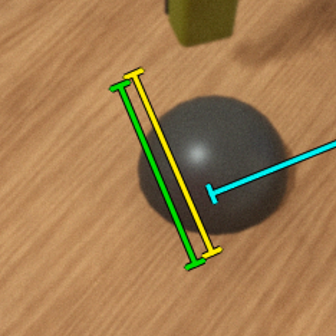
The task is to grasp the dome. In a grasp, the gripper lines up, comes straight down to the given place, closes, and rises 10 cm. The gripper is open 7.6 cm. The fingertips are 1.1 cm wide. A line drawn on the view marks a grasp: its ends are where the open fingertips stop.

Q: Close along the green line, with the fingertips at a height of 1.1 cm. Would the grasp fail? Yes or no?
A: Yes
